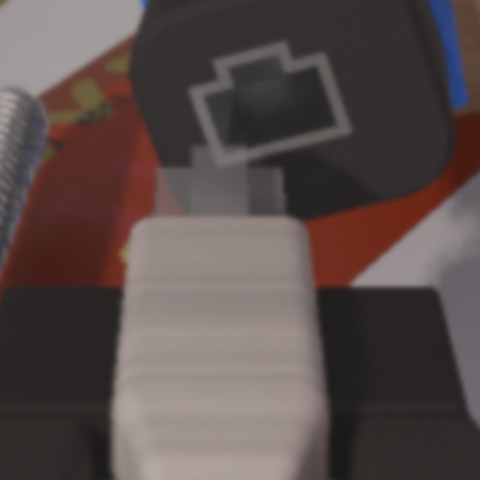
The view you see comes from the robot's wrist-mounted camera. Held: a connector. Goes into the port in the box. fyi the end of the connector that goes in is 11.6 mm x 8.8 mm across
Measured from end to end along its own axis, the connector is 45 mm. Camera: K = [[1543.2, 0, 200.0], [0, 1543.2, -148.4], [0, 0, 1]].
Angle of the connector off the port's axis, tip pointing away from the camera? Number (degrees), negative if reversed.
2
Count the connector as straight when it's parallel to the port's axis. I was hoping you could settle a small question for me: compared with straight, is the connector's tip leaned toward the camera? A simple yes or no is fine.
No
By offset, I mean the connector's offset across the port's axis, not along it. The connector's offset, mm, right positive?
-3.8 mm
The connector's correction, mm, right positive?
3.8 mm
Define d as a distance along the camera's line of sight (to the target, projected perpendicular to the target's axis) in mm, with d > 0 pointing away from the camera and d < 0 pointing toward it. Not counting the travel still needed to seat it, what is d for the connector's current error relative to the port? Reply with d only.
4.6
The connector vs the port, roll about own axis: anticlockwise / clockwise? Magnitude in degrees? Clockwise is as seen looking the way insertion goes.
18° clockwise
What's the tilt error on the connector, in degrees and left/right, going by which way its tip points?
5° left
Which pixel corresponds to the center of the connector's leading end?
(219, 198)
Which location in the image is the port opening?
(270, 110)
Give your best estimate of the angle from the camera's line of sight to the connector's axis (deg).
29
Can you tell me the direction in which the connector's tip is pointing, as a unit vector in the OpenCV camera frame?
[0.01, -0.28, 0.96]
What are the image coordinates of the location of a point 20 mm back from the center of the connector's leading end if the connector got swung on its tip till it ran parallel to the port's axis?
(199, 325)
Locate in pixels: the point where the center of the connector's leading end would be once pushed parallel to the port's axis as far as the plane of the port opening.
(227, 146)
